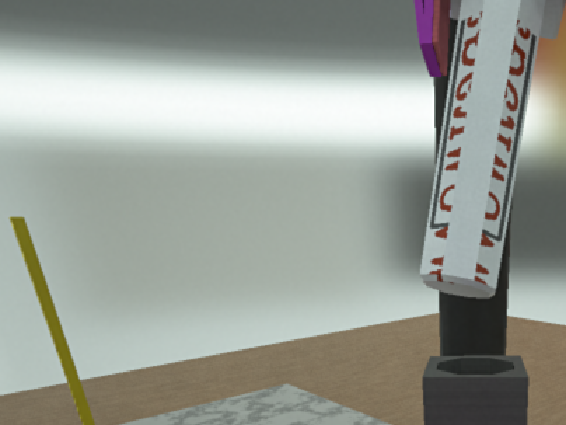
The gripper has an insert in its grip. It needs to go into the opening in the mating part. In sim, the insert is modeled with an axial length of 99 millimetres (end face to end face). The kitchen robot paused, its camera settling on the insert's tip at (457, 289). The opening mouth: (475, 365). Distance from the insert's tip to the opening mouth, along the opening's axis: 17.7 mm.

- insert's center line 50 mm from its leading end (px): (492, 77)
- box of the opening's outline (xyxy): [436, 357, 514, 374]
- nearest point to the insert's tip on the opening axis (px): (475, 292)
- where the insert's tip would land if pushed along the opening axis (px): (458, 359)

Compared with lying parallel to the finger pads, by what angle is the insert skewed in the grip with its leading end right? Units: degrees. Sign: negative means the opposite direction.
-8

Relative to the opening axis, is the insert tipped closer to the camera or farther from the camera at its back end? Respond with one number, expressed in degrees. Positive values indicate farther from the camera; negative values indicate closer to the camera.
+15

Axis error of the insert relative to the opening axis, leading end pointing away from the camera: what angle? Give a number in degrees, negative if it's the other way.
-15

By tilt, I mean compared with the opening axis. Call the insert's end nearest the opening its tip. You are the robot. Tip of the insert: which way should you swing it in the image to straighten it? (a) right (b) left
a

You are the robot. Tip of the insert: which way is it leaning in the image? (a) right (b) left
b

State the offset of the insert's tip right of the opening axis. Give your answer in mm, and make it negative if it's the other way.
-4

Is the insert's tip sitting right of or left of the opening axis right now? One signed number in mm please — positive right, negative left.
-4

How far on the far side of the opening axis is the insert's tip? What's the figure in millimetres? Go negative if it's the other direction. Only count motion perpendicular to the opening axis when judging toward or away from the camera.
+8
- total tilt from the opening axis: 18°
